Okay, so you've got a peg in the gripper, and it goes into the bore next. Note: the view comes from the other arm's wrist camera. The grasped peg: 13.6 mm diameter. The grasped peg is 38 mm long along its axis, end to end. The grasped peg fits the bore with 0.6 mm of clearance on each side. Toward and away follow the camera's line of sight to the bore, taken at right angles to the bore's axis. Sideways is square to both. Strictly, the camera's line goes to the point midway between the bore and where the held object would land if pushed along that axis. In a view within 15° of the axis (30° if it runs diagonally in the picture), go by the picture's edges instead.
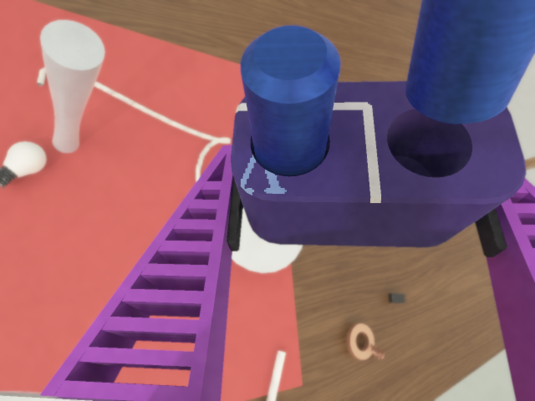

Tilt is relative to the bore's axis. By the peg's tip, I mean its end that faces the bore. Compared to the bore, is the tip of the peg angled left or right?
Right.

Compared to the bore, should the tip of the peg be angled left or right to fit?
Left.

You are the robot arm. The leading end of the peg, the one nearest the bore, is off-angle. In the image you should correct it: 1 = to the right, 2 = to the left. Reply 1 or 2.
2

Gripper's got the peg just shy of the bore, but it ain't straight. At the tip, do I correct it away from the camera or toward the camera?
Away

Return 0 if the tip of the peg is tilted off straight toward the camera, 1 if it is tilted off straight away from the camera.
0

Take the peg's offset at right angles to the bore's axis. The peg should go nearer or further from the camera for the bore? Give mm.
Further, 2 mm.

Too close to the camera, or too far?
Too close.

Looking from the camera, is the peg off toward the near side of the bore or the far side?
Near side
